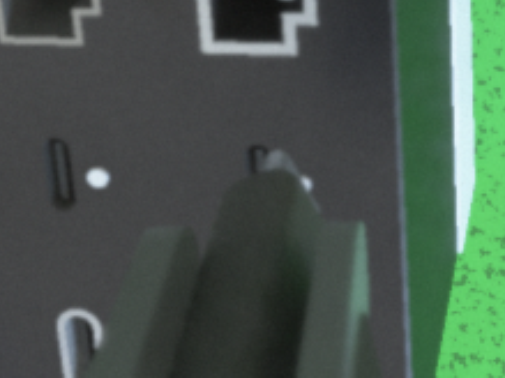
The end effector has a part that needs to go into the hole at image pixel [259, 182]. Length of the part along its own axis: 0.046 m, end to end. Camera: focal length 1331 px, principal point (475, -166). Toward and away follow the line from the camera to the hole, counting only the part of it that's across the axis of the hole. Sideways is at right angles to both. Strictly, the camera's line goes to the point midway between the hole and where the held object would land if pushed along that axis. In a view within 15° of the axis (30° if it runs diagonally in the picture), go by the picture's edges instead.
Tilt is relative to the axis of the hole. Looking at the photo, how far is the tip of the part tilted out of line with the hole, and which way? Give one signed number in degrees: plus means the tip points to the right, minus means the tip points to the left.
-6°
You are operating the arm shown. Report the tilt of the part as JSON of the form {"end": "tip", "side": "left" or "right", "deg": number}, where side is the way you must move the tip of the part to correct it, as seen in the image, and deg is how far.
{"end": "tip", "side": "right", "deg": 6}
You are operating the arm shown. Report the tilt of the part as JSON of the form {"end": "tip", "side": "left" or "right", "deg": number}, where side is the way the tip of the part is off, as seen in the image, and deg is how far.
{"end": "tip", "side": "left", "deg": 6}
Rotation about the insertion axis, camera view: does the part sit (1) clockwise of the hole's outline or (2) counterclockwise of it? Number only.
2
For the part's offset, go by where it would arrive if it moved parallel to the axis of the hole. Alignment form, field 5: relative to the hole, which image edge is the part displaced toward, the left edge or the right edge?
Right edge
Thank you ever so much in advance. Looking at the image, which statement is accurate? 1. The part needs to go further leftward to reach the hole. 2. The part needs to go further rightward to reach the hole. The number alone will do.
1
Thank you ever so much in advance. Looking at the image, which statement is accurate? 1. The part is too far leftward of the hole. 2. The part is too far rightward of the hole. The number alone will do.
2
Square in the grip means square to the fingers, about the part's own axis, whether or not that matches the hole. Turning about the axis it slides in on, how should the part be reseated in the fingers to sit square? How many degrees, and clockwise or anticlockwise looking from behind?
23 degrees clockwise
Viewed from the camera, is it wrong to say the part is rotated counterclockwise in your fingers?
No
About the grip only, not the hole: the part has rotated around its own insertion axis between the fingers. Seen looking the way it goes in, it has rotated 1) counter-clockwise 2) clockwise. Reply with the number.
1
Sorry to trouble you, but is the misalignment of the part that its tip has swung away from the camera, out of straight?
Yes
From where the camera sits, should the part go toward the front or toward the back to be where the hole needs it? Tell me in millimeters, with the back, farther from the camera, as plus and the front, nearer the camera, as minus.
+8.1 mm
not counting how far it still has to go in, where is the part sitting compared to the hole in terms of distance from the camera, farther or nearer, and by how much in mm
nearer, 8.1 mm
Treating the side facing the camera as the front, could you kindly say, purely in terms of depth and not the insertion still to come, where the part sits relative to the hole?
In front of it
